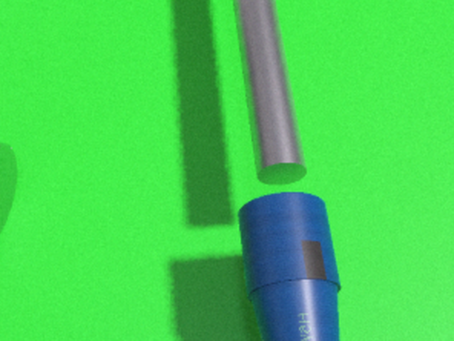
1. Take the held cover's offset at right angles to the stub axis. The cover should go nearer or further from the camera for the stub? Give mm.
Nearer, 1.0 mm.
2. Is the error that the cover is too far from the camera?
Yes
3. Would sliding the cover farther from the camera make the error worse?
Yes
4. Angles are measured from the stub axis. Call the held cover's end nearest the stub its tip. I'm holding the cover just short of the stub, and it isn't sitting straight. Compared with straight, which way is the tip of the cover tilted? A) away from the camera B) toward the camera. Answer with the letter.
B
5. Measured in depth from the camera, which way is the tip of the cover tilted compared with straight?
Toward the camera
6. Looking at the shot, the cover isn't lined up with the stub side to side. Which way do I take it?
Right
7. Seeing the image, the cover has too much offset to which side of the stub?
The left
